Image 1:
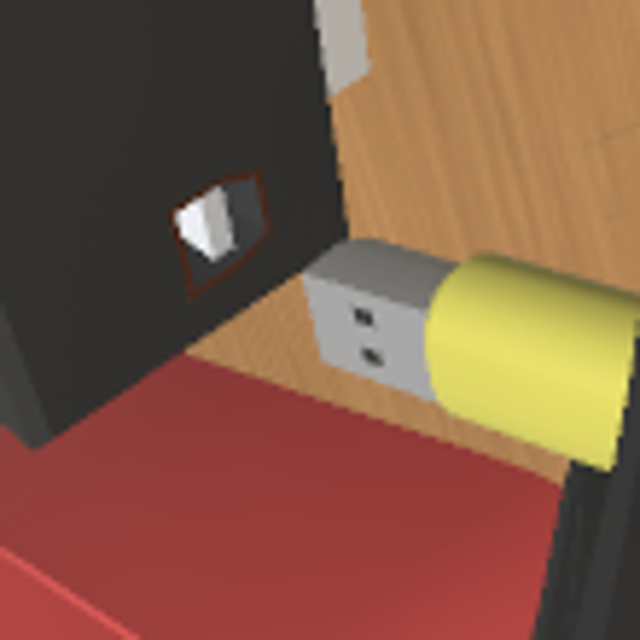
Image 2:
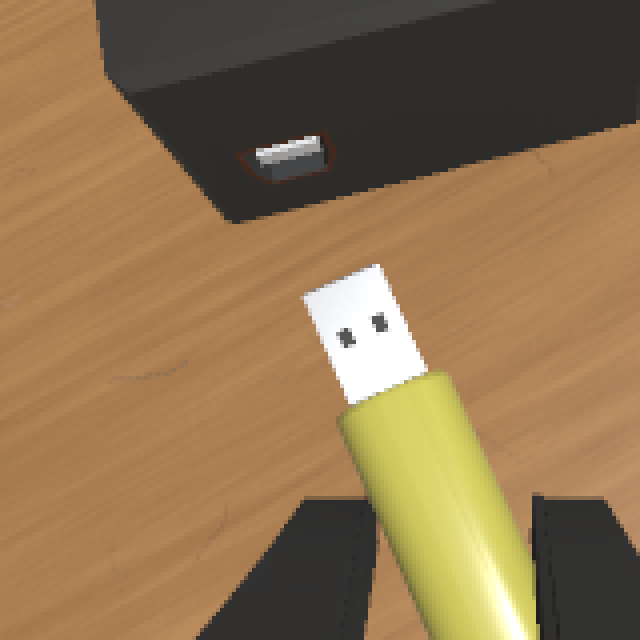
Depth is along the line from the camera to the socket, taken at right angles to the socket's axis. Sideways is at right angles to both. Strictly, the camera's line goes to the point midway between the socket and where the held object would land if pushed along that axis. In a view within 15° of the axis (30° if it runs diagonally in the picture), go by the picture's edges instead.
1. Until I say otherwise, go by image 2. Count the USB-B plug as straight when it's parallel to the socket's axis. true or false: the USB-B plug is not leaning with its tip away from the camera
true
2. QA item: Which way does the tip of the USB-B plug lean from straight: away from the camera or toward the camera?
The tip leans 8° toward the camera.
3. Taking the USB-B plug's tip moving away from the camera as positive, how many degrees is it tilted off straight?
-8°
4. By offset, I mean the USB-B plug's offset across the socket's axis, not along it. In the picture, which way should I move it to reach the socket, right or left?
left
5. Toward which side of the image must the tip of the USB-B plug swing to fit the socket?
Right
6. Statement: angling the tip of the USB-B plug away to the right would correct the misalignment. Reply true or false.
true
